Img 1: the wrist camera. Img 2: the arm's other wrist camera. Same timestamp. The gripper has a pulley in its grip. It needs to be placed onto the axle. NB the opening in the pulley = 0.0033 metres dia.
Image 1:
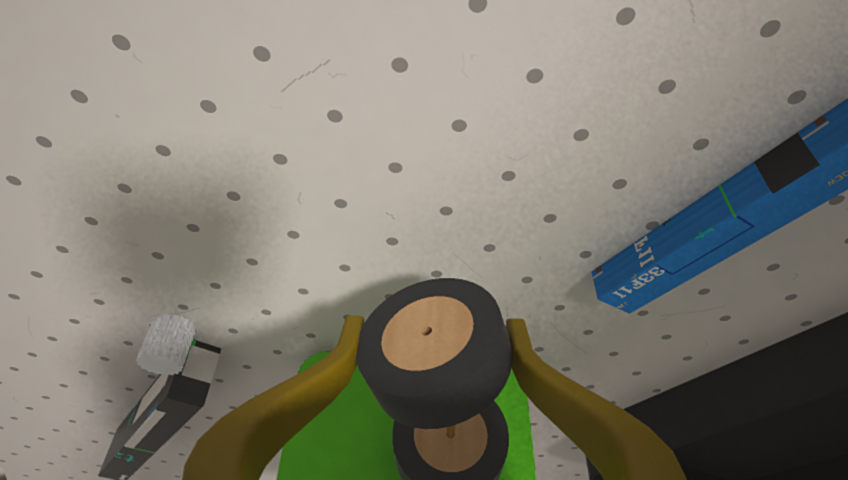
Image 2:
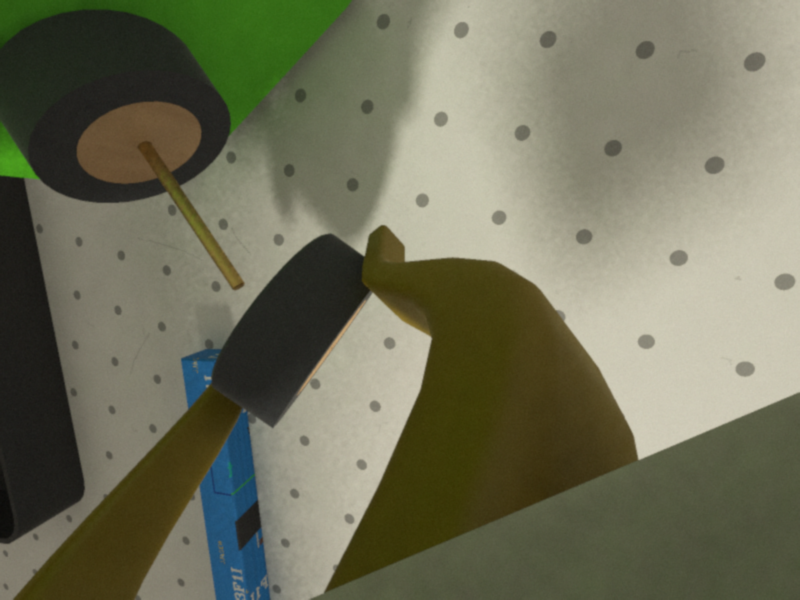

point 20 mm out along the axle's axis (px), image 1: (457, 353)
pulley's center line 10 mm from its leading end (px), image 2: (311, 332)
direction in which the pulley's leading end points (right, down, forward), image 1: [0.29, 0.76, 0.58]
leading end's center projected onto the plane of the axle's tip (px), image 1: (441, 378)
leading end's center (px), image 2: (277, 307)
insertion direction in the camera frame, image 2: [-0.57, -0.82, 0.04]
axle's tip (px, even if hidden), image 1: (454, 385)
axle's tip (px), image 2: (239, 287)
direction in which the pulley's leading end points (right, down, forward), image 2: [-0.81, -0.58, -0.04]
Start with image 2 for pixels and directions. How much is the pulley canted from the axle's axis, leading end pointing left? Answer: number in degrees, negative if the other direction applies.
20
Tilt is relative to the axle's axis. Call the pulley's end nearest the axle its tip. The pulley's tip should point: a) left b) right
b
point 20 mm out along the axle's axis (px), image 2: (286, 357)
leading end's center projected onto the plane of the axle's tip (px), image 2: (256, 276)
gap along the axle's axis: 8.9 mm
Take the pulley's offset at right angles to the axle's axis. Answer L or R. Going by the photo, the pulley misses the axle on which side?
R
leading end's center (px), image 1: (442, 365)
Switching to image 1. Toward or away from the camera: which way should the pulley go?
Toward the camera
